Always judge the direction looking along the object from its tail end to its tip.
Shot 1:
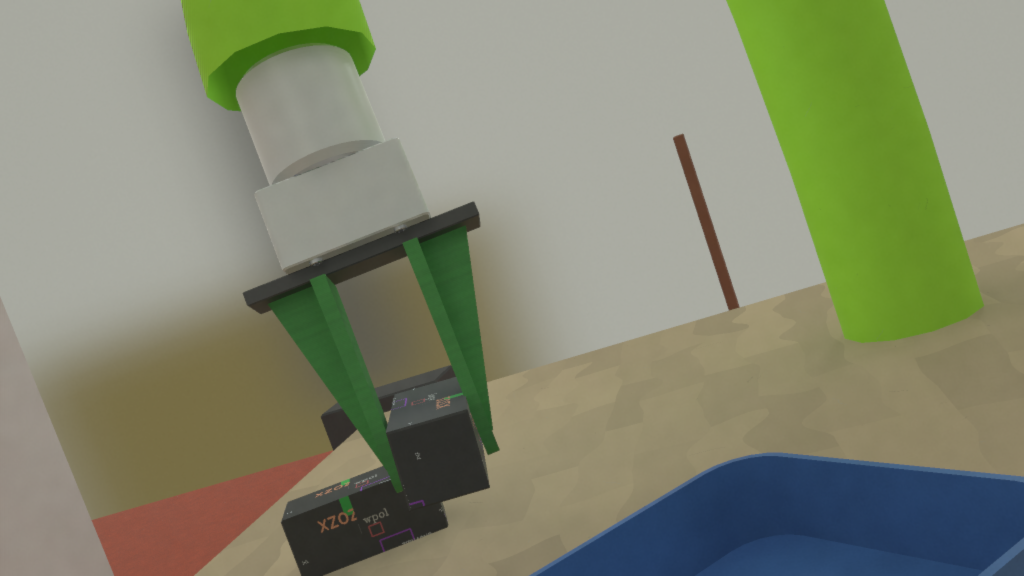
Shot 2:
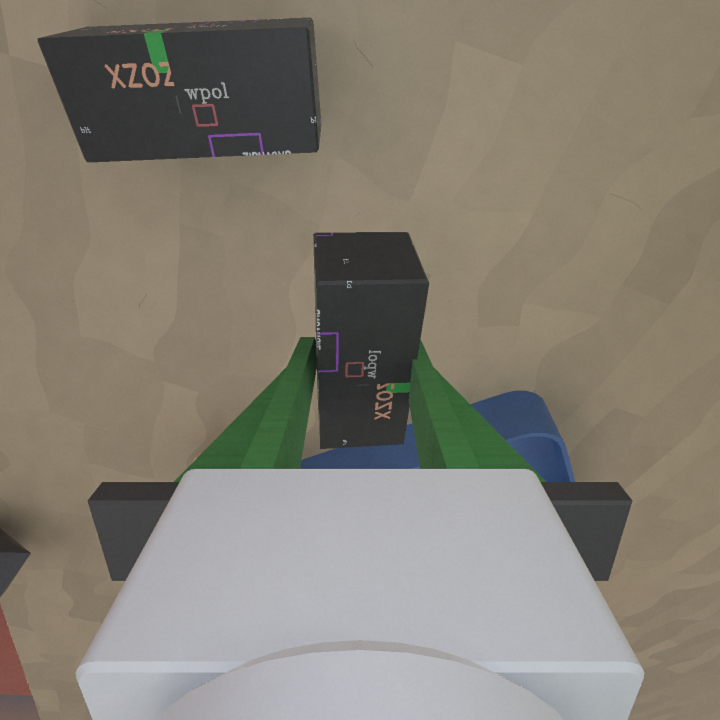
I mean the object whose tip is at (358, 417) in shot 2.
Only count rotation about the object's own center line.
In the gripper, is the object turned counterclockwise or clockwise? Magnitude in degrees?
Counterclockwise, 6 degrees
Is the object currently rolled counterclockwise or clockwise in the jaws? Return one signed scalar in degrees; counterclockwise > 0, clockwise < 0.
6
